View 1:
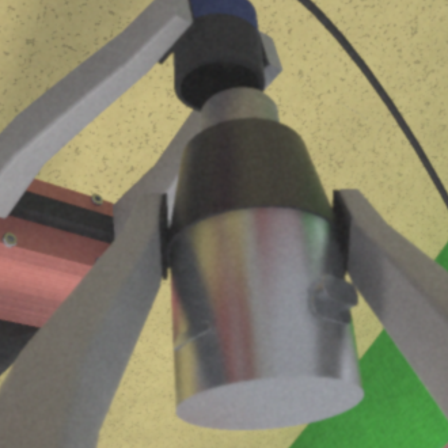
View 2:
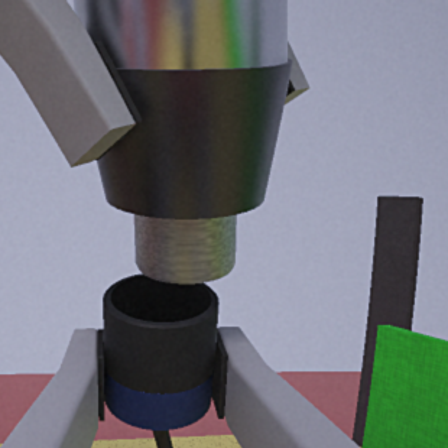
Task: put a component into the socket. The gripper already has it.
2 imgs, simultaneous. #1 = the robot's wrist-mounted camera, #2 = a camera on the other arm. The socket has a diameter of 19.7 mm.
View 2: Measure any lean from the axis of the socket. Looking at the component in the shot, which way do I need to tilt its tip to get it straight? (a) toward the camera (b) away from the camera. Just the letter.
b
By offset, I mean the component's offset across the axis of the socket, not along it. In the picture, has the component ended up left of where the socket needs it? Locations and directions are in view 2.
No
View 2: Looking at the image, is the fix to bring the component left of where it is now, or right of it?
The fix is to bring it left.
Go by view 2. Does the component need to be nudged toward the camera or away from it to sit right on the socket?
Toward it
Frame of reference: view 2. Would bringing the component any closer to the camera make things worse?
No
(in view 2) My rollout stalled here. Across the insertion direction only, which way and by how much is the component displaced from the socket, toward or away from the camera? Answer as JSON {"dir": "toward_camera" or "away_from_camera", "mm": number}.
{"dir": "away_from_camera", "mm": 1.5}
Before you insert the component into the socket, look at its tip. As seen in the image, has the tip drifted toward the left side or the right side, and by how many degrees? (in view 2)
The right side, 2 degrees
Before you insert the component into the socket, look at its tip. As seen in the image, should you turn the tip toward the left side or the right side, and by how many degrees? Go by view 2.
The left side, 2 degrees
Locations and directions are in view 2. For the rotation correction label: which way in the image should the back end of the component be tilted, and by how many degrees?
Right, 2°
